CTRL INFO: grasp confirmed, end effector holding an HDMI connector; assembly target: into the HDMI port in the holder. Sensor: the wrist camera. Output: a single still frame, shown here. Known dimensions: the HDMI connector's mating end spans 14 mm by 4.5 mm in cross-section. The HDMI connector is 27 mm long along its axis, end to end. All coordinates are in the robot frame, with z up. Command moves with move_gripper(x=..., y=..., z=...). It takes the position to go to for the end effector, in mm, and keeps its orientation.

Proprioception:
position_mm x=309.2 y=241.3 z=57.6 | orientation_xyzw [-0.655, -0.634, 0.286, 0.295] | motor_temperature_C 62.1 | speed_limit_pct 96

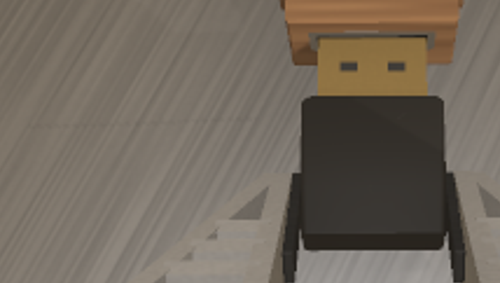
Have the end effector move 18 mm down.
move_gripper(x=309.2, y=241.3, z=39.6)
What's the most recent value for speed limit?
96%
